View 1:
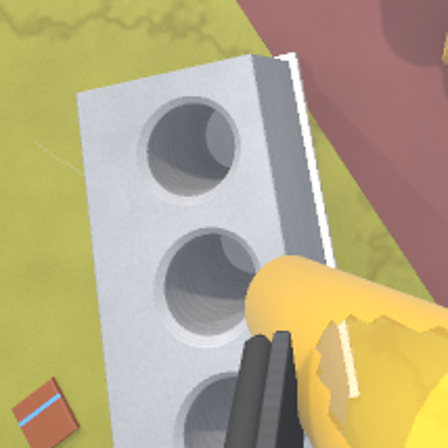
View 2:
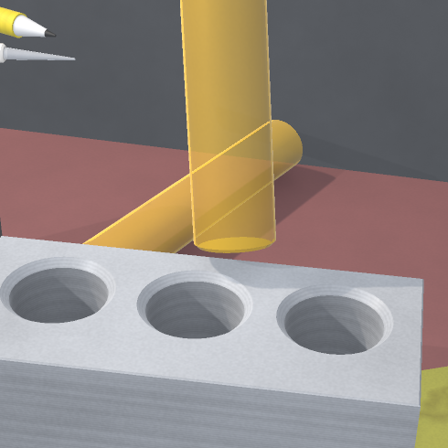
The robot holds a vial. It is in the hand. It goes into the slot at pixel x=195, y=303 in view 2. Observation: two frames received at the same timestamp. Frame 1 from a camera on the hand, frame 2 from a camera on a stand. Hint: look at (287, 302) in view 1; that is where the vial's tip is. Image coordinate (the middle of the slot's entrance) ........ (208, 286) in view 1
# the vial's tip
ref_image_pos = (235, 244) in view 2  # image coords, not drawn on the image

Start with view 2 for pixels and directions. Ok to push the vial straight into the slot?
No. Swing the vial's back end 4° right and 21° closer to the camera, pivoting on its leading end. Shift the vial 9.6 mm left and 18.7 mm closer to the camera. Then guide it straight in.
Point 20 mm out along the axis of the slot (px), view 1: (180, 316)
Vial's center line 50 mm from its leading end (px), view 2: (225, 41)
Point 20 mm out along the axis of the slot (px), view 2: (195, 232)
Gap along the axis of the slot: 4.5 mm
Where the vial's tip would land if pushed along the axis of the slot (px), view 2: (234, 259)
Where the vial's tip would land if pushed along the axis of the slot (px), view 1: (290, 296)
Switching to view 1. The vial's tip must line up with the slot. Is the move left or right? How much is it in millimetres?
Left, 21.0 mm
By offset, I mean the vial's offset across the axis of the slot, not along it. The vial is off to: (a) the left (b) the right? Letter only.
b
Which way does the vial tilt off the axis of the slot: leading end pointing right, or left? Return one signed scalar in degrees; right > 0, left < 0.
-18
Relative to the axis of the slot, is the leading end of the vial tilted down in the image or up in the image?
Down
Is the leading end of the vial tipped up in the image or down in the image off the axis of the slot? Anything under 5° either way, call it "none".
Down
